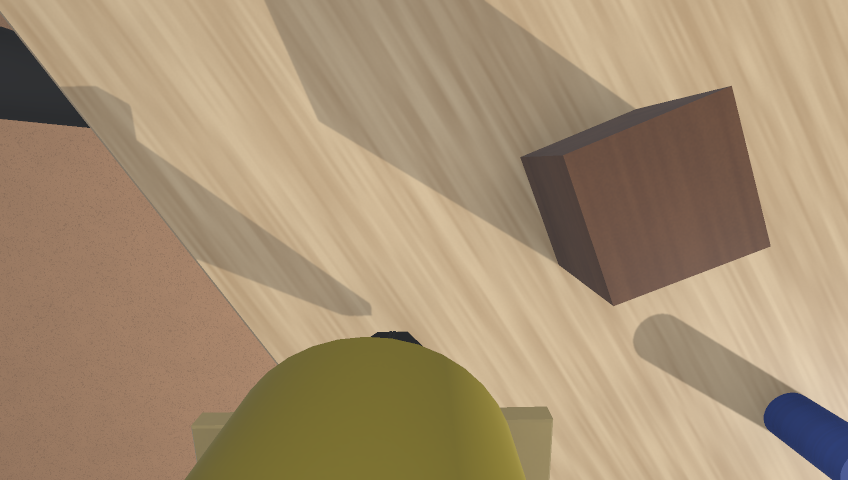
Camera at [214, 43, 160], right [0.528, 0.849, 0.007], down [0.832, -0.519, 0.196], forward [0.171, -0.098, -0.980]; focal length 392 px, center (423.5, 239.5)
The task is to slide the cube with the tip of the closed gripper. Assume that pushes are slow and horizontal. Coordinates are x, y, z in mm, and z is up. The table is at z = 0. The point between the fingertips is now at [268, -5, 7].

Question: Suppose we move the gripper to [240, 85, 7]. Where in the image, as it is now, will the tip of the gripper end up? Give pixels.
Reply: [550, 159]

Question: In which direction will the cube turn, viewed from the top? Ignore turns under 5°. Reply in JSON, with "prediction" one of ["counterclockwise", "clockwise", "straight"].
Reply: {"prediction": "clockwise"}

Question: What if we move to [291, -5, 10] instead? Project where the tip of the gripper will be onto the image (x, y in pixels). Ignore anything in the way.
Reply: [421, 380]

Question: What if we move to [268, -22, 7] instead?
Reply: [360, 355]

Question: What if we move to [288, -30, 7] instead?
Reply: [369, 398]

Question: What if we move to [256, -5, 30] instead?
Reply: [369, 335]

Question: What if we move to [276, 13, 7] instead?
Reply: [438, 328]
